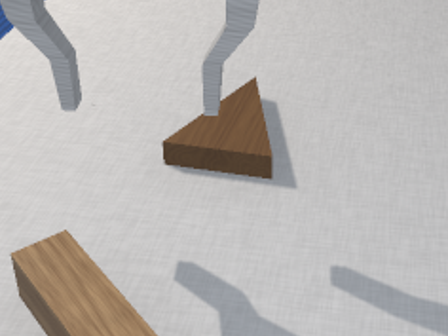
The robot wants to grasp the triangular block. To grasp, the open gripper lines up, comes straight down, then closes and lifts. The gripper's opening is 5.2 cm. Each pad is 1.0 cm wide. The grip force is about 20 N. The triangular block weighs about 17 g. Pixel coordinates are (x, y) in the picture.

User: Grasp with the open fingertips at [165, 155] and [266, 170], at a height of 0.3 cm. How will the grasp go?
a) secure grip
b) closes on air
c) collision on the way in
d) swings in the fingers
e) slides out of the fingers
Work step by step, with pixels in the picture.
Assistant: Way in: a finger hits the triangular block at [270, 146].
Answer: c
